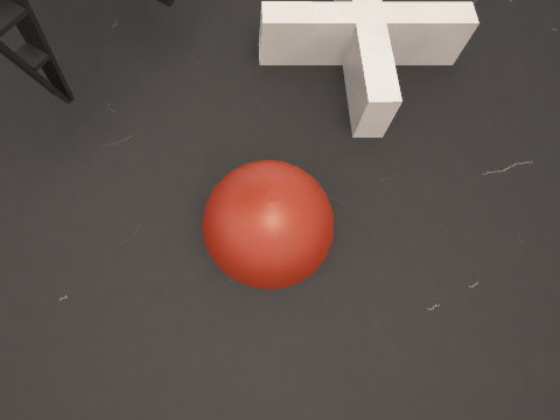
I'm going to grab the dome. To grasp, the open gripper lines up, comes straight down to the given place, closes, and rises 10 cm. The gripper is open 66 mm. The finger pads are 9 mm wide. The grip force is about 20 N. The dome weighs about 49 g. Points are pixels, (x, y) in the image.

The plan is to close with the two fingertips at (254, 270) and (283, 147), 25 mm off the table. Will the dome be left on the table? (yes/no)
yes
